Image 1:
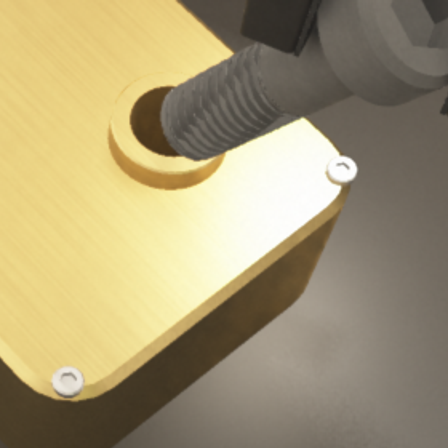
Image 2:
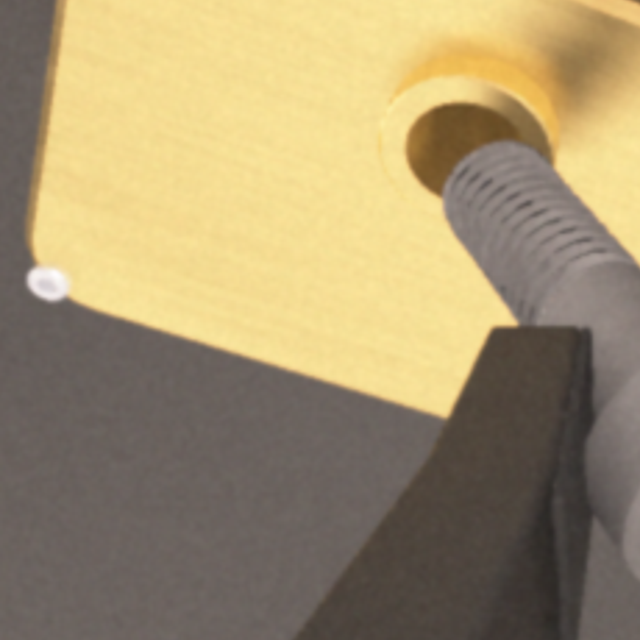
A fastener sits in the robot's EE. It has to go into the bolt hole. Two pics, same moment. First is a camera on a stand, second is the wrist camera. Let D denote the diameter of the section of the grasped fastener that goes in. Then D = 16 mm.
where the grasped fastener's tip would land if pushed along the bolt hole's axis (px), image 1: (188, 138)
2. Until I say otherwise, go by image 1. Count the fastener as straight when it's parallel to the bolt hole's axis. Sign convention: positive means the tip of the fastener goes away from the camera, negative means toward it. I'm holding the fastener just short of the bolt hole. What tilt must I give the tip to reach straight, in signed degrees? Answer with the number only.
-8
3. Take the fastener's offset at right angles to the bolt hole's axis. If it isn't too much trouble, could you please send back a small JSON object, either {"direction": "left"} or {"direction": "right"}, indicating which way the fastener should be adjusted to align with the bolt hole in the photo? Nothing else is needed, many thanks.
{"direction": "left"}
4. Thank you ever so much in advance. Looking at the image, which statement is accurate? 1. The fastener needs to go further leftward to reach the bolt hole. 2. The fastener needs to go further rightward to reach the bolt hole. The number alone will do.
1
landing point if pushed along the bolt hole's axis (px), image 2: (501, 169)
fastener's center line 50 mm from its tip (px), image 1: (372, 35)
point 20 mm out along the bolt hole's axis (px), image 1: (186, 59)
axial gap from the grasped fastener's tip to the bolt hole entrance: 5.3 mm
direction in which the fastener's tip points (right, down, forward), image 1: [-0.43, 0.11, 0.89]
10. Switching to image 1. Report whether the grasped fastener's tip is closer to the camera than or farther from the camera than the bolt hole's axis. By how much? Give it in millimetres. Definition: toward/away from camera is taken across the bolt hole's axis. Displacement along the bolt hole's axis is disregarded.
closer, 3.1 mm
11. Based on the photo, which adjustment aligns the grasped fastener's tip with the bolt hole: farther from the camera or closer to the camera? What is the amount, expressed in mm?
farther, 3.1 mm
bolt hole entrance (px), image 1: (171, 121)
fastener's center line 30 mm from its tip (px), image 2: (596, 318)
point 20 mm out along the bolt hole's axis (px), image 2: (440, 242)
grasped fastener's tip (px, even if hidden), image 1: (192, 123)
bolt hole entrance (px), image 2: (466, 155)
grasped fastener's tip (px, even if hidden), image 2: (496, 190)
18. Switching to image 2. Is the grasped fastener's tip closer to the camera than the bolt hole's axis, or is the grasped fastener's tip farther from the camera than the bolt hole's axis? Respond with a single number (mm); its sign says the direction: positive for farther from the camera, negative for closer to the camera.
+0.6
